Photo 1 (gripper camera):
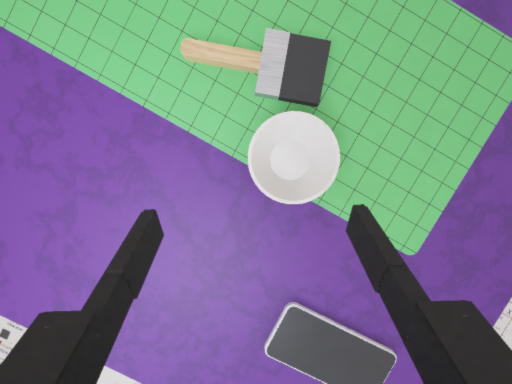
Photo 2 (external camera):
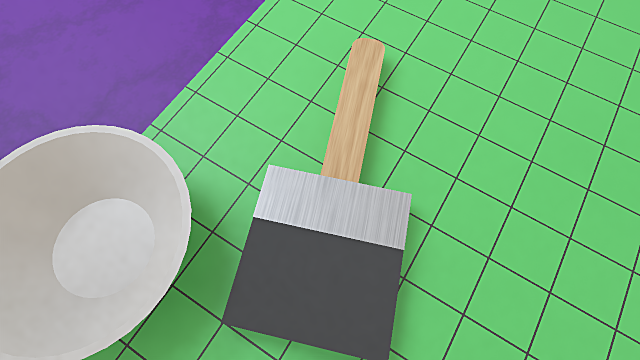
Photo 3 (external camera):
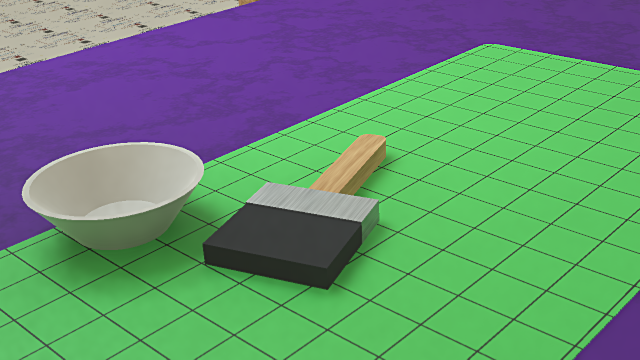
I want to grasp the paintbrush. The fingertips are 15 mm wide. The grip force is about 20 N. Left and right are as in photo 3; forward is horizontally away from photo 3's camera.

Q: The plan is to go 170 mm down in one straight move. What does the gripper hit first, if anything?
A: The bowl
